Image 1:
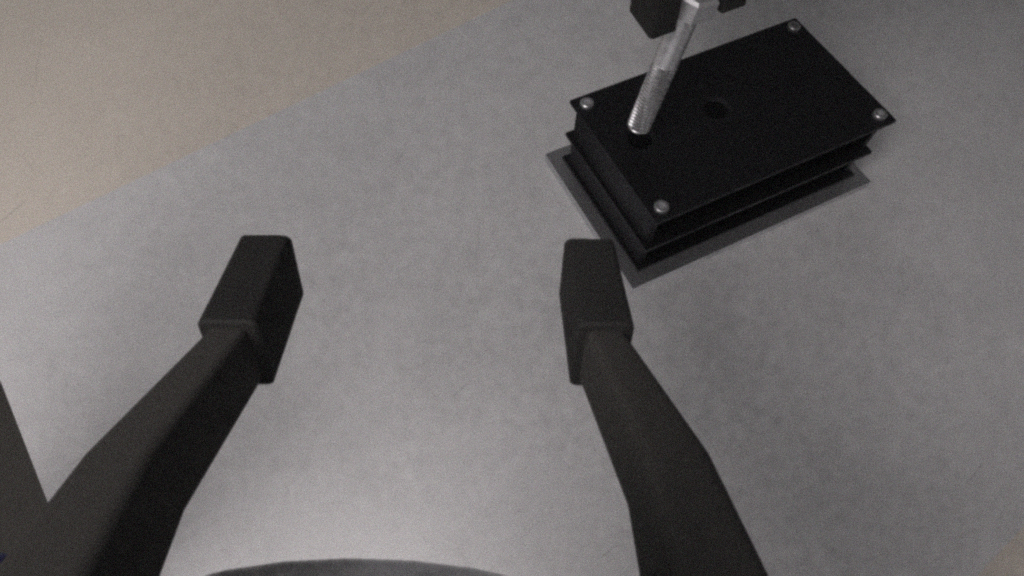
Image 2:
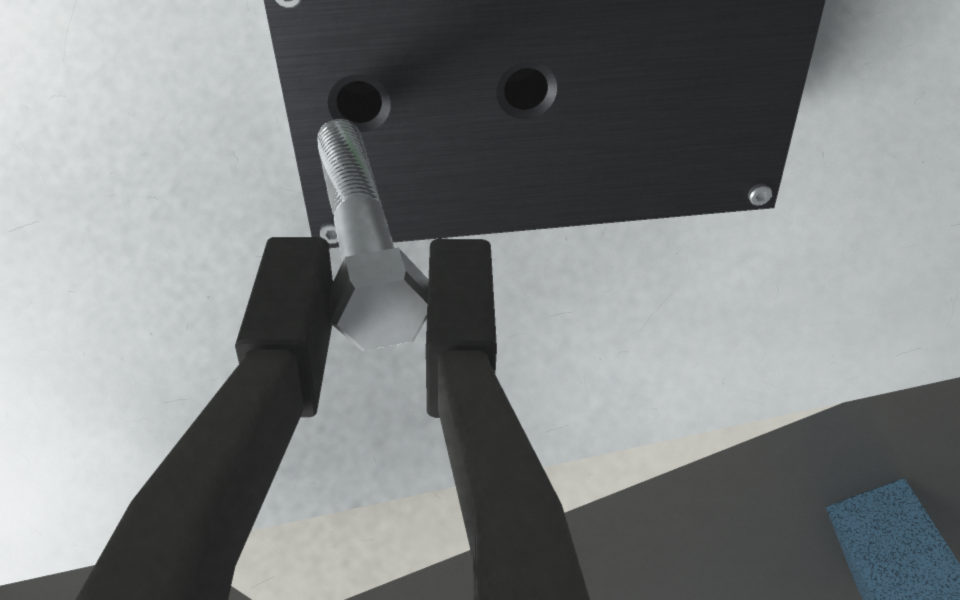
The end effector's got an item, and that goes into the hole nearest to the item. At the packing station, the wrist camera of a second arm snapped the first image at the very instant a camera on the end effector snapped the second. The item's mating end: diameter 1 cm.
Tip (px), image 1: (638, 126)
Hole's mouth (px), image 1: (640, 138)
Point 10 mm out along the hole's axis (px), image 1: (644, 122)
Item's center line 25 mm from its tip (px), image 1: (658, 79)
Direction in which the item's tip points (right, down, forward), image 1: [-0.14, 0.52, 0.84]
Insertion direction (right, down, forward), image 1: [-0.02, 0.47, 0.88]
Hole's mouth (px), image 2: (359, 104)
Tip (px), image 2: (338, 138)
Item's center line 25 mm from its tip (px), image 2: (353, 195)
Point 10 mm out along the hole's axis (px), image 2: (359, 124)
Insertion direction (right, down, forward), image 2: [-0.11, -0.64, 0.76]
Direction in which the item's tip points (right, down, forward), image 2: [-0.25, -0.62, 0.75]
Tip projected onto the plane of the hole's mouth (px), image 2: (340, 113)
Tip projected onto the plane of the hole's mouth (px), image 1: (633, 145)
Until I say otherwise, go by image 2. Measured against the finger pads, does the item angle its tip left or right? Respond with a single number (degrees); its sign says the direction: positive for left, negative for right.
13
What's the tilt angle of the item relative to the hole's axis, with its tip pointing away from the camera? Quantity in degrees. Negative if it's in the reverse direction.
1
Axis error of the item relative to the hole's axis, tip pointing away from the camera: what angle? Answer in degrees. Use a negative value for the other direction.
1
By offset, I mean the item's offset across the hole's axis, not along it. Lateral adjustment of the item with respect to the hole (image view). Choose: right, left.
Right
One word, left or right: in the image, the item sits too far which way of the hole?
left
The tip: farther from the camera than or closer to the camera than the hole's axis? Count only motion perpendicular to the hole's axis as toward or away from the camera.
Farther
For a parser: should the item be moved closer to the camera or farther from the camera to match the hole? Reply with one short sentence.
It should be moved closer to the camera.
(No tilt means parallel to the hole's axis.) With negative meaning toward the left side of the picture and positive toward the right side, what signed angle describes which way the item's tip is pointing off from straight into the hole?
-8°
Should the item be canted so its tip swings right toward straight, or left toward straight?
Right
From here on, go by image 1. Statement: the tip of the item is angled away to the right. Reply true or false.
false
